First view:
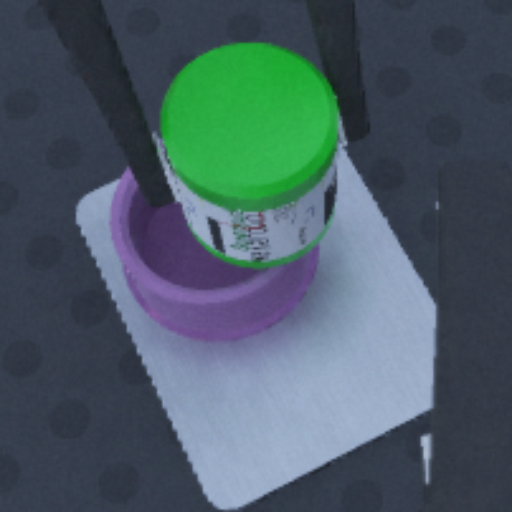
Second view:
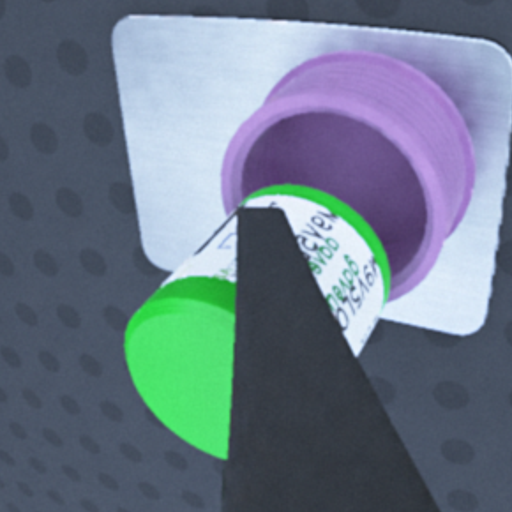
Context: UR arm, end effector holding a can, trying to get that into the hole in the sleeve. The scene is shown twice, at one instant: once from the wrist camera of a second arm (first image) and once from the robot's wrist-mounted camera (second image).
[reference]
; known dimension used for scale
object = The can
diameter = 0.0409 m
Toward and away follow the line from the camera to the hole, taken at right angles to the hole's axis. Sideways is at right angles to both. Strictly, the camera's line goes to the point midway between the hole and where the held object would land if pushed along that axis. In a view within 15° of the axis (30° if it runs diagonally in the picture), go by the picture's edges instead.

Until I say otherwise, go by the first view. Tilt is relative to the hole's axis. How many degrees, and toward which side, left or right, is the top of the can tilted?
2 degrees, right
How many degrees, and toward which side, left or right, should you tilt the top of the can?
2 degrees, left
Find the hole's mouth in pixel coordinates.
[208, 211]
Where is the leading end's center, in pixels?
[260, 201]
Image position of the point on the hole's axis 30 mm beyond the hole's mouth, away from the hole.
[190, 159]
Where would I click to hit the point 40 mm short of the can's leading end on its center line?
[251, 129]
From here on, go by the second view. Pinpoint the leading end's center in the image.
[309, 259]
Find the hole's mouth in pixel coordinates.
[327, 208]
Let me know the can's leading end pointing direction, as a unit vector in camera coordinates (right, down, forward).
[0.51, -0.56, 0.66]
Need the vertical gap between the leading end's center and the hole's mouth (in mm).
1.1 mm
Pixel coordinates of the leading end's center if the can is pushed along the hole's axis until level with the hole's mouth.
[311, 257]
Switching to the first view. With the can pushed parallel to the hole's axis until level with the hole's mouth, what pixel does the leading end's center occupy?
[260, 202]
